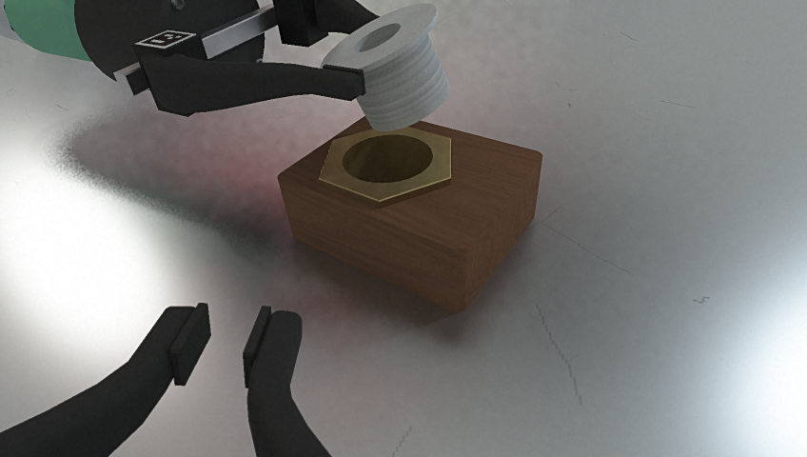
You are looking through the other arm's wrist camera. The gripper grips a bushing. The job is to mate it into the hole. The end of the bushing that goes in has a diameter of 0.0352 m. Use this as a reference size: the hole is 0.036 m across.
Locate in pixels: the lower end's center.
(409, 104)
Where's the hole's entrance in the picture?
(387, 157)
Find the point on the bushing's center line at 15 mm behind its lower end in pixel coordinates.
(393, 71)
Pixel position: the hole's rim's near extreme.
(388, 182)
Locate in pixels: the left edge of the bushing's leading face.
(370, 121)
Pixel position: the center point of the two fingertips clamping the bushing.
(395, 59)
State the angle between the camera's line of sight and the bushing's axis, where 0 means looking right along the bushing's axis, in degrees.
66
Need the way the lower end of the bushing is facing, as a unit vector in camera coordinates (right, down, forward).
[0.42, 0.70, 0.58]
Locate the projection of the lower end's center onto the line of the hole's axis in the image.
(384, 124)
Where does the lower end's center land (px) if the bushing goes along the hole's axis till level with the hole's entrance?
(411, 136)
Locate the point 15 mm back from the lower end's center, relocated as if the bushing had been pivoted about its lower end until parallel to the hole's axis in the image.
(407, 67)
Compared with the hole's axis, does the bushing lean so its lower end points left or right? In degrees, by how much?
21° right
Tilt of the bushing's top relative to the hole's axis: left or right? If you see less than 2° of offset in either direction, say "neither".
Left
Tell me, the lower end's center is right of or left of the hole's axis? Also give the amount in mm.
10 mm right
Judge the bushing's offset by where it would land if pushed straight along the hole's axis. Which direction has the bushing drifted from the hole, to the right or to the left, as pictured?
It has drifted to the right.
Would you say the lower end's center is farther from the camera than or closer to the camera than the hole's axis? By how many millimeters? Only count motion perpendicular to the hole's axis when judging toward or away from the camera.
15 mm farther
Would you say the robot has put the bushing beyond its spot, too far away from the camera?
Yes
